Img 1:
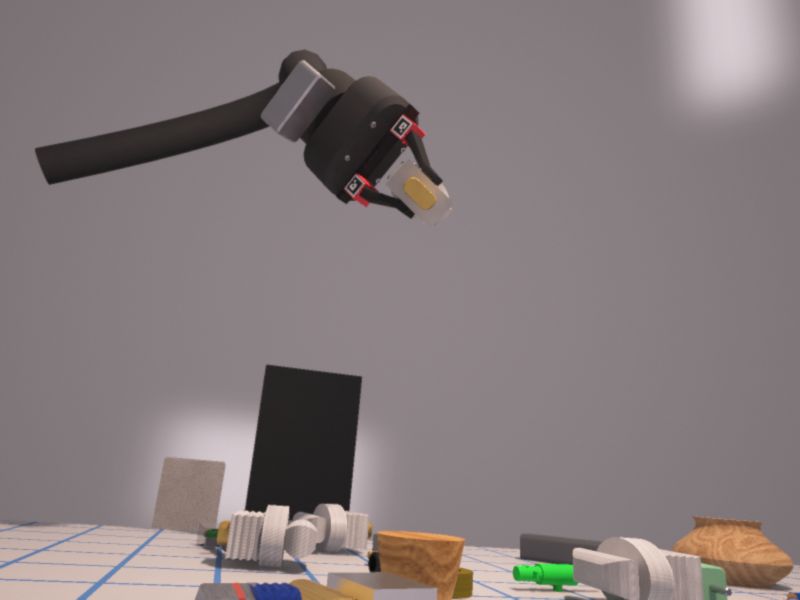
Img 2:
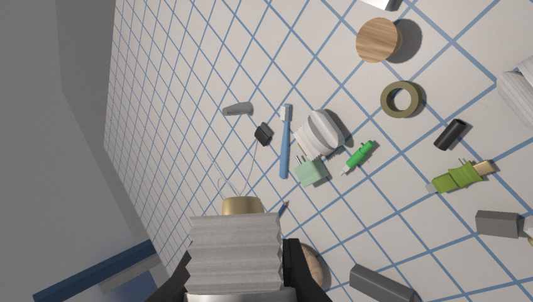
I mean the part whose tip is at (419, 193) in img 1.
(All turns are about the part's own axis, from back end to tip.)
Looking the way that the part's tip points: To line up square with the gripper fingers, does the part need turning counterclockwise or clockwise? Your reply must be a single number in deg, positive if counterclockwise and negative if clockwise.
-4
